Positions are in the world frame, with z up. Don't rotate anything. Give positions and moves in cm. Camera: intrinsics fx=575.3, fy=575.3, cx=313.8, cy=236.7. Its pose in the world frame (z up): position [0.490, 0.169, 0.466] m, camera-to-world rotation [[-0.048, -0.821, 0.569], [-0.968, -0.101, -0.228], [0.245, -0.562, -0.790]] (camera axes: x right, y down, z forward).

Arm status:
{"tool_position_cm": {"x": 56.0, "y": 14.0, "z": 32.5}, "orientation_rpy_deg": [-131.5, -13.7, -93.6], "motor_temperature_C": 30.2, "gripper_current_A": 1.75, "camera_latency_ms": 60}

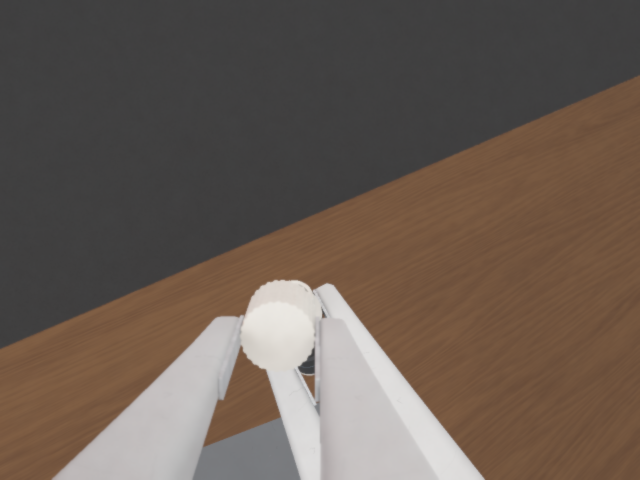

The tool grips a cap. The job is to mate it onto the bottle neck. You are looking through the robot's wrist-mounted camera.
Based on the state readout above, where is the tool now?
{"x": 56.0, "y": 14.0, "z": 32.5}
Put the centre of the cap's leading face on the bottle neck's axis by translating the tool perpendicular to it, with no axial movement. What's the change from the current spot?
{"x": 1.2, "y": -0.1, "z": 0.3}
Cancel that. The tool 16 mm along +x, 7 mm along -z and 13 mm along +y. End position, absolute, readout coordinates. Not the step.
{"x": 57.6, "y": 15.3, "z": 31.8}
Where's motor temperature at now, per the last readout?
30.2 C
